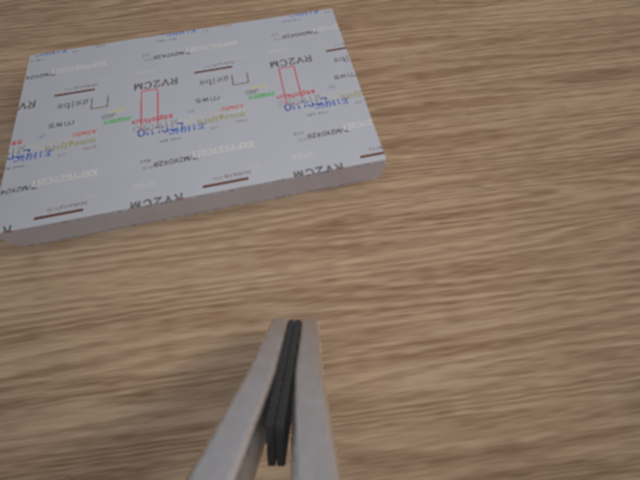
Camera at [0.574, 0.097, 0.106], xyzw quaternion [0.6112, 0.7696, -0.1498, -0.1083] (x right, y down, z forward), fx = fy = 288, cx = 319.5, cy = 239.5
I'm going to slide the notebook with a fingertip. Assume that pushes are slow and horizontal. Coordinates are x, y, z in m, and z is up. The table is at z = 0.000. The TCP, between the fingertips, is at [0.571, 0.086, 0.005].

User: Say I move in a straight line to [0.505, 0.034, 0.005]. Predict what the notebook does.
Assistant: It slides along with almost no turn.

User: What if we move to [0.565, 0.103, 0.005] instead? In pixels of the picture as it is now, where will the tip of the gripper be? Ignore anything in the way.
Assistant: [348, 329]

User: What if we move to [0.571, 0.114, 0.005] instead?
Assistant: [378, 354]

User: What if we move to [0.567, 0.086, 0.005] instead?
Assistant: [298, 323]
